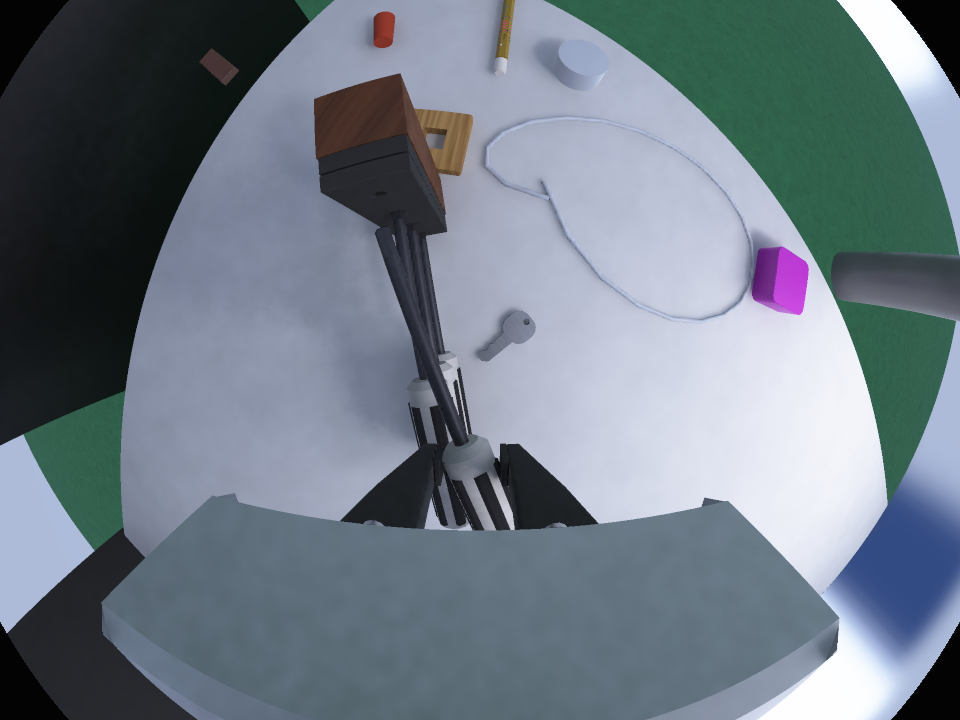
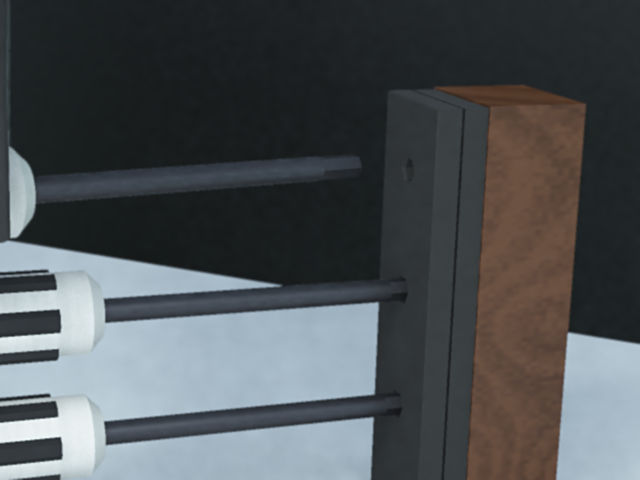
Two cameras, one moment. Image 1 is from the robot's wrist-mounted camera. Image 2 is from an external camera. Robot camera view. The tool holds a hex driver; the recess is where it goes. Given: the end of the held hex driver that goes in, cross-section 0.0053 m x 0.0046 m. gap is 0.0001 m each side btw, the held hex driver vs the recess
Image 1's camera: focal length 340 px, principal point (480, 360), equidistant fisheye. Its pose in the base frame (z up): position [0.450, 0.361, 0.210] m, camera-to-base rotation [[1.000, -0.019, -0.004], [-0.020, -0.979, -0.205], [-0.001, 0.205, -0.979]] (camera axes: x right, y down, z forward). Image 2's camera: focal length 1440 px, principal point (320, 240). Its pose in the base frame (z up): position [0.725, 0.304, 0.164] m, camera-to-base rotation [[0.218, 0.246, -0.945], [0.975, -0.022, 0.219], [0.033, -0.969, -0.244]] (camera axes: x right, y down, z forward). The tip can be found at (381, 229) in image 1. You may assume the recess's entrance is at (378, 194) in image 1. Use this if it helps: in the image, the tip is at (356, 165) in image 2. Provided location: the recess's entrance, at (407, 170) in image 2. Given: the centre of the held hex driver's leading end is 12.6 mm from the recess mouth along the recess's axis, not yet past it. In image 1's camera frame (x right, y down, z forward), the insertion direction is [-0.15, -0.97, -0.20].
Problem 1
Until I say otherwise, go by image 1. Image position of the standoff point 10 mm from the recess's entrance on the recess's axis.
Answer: (381, 222)
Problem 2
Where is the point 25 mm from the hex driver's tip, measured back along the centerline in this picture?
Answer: (406, 299)
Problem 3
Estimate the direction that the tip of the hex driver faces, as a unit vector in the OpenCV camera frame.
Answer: [-0.33, -0.92, -0.19]
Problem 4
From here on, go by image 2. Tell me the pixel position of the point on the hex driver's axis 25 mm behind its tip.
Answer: (258, 173)
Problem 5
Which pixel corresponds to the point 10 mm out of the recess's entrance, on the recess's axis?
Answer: (367, 171)
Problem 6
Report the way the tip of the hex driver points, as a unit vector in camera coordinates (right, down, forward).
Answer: [0.86, -0.09, 0.51]
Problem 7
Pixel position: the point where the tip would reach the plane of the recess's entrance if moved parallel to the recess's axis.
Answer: (408, 163)
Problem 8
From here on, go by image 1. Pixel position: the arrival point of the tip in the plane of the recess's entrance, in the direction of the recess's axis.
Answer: (376, 193)
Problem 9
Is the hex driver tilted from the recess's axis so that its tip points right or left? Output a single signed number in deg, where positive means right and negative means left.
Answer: -10
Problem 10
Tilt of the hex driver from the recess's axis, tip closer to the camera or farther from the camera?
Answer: farther
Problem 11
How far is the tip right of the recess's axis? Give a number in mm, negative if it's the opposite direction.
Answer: -0.4
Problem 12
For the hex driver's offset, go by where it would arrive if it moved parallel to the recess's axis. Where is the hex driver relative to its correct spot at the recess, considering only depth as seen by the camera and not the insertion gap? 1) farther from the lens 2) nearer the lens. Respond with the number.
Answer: 2
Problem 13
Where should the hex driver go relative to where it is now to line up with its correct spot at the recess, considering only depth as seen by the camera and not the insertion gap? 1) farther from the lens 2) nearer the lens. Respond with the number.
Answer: 1
